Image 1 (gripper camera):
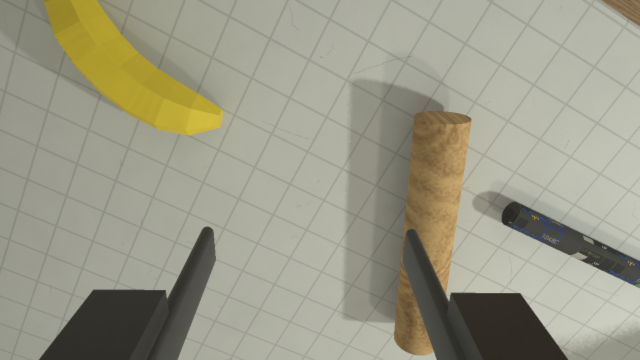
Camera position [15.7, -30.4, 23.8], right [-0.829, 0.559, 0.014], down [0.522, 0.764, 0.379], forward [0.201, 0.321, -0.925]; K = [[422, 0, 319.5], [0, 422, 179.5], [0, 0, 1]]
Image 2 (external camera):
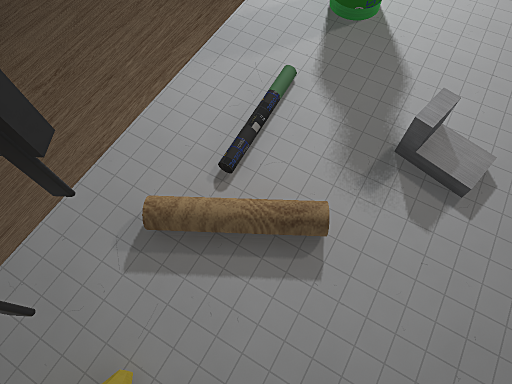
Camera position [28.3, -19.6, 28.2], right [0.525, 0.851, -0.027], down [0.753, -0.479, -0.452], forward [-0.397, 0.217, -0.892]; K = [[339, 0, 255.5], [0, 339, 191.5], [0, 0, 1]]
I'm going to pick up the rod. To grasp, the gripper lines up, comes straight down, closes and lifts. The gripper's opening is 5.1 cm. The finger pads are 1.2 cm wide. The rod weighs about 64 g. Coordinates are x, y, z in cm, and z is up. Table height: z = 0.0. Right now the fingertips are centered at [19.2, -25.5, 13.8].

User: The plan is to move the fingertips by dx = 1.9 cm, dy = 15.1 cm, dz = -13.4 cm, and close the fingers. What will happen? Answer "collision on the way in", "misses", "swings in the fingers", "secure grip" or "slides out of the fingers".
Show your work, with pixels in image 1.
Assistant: Open fingertips: [376, 313] and [450, 313]
Their height above the table: 0.4 cm
Way in: clear.
The fingers overlap it by 2.6 cm from their tips.
Width at the pads: 2.9 cm
Once gripped, the pads press on it head-on.
Weight: about 64 g
Center of mass: [427, 240], 6.4 cm horizontally from the middle of where it's gripped
The pads can hold that.
Answer: secure grip

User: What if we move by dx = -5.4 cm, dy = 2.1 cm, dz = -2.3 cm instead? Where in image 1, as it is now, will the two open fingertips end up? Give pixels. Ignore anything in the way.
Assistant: [409, 167] and [572, 170]

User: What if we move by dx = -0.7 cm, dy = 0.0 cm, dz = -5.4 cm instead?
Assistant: [259, 162] and [391, 164]

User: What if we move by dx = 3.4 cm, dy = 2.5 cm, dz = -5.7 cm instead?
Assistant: [219, 254] and [338, 255]

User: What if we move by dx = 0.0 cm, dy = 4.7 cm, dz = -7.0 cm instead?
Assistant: [313, 238] and [424, 240]

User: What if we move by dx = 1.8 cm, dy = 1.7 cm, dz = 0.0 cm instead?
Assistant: [205, 315] and [379, 316]

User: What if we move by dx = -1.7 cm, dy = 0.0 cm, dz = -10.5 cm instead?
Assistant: [288, 116] and [391, 118]
